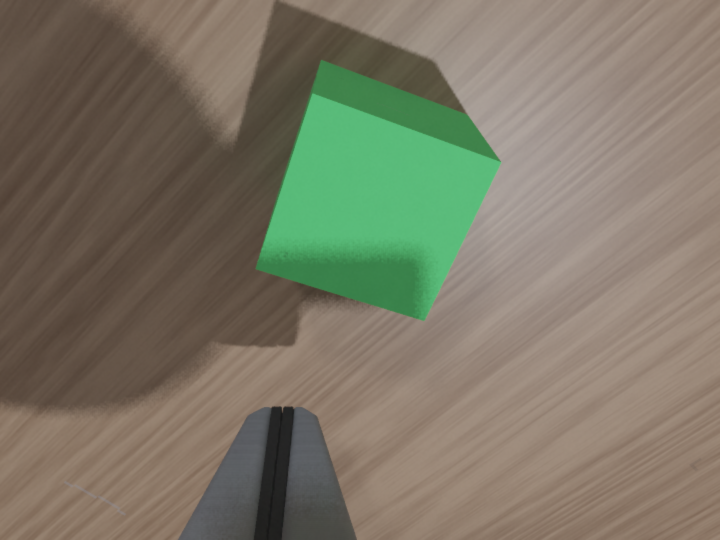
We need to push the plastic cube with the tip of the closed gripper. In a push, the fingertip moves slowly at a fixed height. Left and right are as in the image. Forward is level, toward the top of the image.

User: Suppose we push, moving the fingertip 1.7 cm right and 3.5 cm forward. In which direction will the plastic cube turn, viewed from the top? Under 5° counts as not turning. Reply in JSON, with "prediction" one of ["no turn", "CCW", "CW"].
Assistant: {"prediction": "CCW"}

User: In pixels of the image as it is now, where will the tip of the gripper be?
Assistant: (402, 197)

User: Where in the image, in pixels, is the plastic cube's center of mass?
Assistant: (370, 185)

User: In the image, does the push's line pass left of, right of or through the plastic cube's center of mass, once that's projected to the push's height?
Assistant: Right of it
